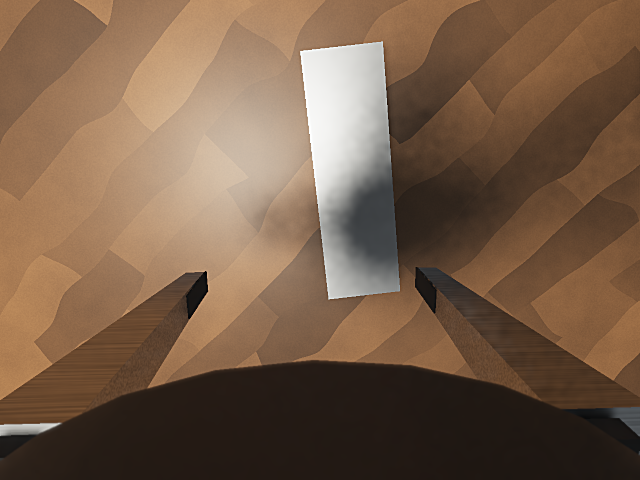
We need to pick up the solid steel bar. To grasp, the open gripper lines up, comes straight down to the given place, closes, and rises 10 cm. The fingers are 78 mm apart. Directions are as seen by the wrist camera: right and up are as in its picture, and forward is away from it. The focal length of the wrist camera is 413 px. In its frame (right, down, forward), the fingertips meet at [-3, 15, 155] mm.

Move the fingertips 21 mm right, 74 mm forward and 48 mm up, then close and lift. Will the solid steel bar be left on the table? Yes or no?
No

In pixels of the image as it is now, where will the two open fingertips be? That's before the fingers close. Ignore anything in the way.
[281, 181] and [421, 179]

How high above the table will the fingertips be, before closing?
8 mm
